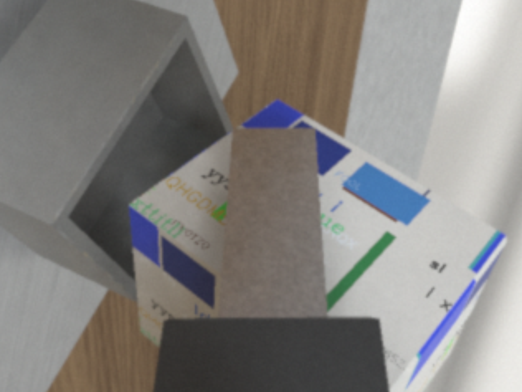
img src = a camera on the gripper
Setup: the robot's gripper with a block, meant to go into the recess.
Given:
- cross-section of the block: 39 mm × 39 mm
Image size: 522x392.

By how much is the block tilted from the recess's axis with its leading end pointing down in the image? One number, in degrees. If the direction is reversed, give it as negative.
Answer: -11

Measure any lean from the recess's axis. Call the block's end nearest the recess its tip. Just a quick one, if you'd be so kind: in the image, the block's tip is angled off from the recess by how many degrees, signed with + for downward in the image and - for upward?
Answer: -11°

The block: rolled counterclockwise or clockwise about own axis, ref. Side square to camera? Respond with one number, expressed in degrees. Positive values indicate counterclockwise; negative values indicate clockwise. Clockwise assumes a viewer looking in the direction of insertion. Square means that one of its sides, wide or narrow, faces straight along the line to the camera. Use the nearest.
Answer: -33

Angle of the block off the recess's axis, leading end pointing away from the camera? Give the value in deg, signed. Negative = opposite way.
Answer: 4

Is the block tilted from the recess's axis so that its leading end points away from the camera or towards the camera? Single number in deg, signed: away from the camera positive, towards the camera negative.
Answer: 4

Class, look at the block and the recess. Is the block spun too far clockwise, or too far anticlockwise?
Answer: clockwise

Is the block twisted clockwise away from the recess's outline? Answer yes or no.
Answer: Yes

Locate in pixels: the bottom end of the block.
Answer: (206, 215)

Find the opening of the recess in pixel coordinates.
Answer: (163, 172)

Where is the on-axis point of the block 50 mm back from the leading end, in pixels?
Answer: (415, 364)

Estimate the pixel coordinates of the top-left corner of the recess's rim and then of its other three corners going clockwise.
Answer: (185, 36), (230, 141), (144, 290), (67, 217)

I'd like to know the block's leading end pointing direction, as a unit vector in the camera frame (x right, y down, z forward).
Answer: [-0.78, -0.49, 0.38]

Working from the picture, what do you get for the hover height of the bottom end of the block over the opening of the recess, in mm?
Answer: 13.3 mm

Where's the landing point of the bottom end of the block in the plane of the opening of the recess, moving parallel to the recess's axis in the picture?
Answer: (151, 192)

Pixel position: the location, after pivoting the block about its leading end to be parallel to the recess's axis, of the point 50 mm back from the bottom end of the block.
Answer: (442, 314)
